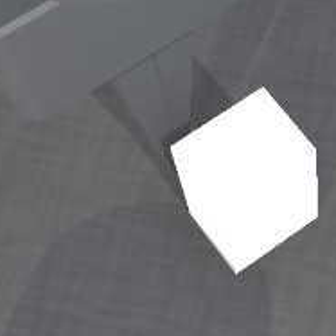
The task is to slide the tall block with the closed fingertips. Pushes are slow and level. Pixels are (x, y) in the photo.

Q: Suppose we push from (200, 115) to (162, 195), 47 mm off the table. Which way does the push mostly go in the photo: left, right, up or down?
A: down

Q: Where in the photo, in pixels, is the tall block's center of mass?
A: (248, 184)

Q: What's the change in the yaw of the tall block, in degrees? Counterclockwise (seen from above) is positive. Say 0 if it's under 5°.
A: 24
